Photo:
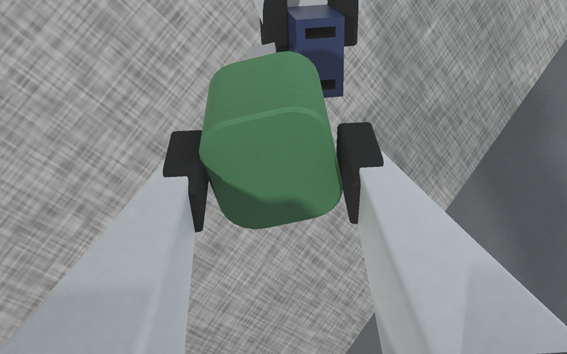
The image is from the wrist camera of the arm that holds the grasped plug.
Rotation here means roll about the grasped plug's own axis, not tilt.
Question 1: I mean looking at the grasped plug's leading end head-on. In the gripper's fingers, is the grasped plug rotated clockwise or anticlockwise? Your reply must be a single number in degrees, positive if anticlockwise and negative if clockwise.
-12
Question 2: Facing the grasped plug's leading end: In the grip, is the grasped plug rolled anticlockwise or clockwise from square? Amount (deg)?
12 degrees clockwise
